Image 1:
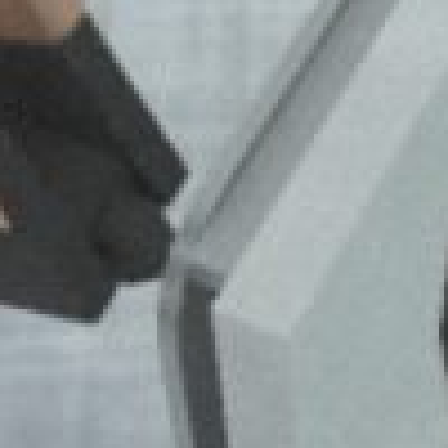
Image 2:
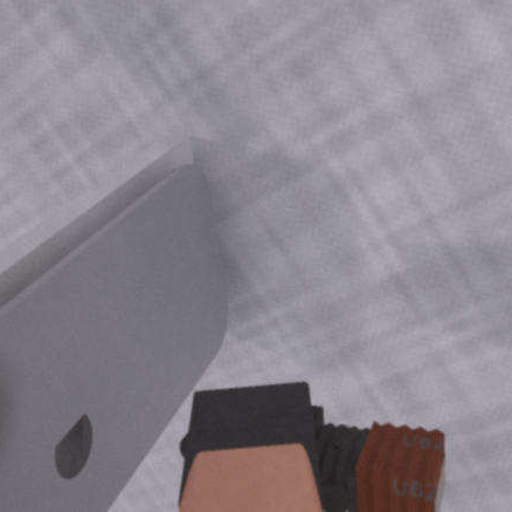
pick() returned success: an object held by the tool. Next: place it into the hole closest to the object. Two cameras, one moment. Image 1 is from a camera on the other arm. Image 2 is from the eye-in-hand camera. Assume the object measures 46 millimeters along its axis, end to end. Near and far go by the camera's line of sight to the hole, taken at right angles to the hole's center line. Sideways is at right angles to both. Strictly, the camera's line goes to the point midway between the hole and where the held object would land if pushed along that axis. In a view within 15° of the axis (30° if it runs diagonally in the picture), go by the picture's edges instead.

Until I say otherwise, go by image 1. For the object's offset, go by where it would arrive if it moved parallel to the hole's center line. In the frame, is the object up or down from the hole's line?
It's down from the line in the frame.
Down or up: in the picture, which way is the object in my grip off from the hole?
down
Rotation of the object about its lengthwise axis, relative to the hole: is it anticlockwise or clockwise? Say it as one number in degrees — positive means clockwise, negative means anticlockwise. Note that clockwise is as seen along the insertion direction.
5.7
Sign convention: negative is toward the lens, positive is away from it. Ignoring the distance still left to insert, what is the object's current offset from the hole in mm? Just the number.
4.1
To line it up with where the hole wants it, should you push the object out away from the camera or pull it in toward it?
Pull in
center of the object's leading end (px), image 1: (171, 259)
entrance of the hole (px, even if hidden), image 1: (334, 299)
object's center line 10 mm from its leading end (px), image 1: (96, 228)
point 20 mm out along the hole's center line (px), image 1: (176, 236)
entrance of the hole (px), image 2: (74, 445)
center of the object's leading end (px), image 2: (185, 442)
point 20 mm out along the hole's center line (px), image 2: (169, 460)
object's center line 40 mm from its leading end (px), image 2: (405, 476)
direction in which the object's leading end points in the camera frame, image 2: [-0.93, -0.02, 0.36]
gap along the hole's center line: 21.0 mm
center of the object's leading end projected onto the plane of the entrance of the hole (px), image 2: (87, 427)
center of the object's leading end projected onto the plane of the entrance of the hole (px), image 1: (334, 325)
